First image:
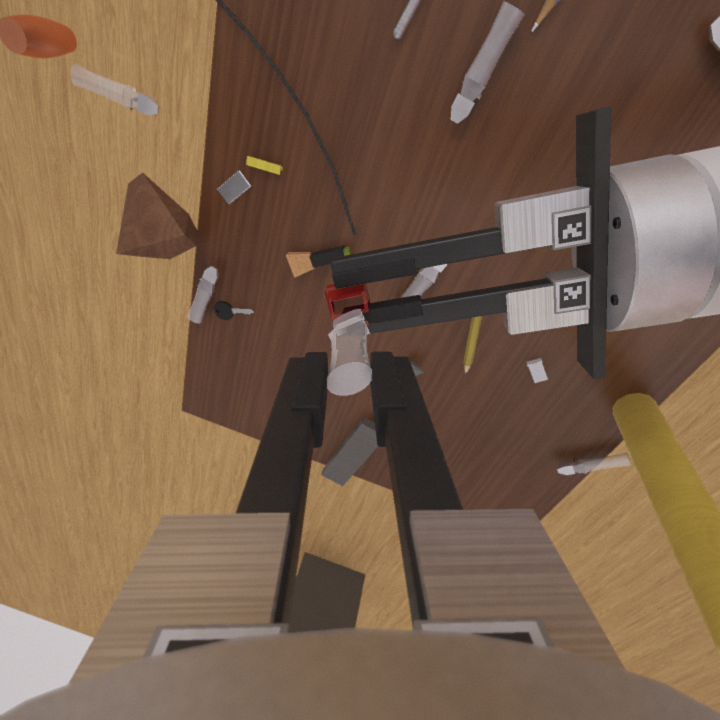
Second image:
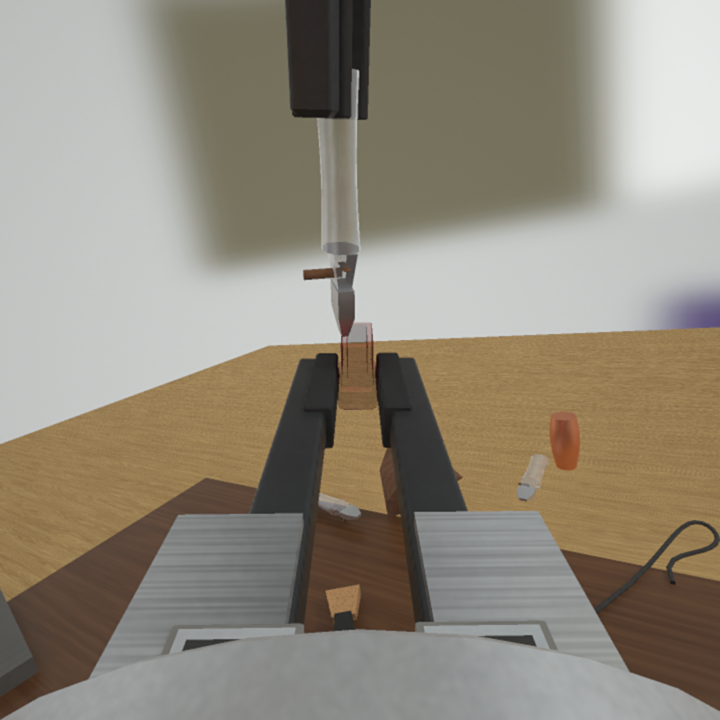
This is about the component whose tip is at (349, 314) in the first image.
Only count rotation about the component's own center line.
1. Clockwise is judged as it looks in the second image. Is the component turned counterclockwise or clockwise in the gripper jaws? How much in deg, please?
Counterclockwise, 24 deg
